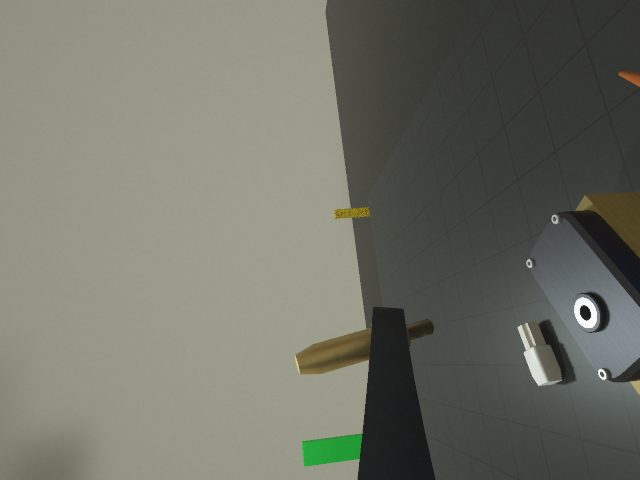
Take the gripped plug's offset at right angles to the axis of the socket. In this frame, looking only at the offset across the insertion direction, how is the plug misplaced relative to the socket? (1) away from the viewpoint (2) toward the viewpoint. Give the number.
2

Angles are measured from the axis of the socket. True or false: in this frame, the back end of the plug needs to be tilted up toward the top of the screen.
True

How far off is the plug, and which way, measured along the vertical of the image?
1 mm toward the top

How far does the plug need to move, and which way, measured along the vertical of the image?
1 mm toward the bottom

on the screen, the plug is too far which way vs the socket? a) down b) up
b

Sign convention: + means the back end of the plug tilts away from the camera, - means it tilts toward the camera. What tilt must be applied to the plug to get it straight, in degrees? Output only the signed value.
+3

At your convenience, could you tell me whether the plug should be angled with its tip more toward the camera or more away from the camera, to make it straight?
Toward
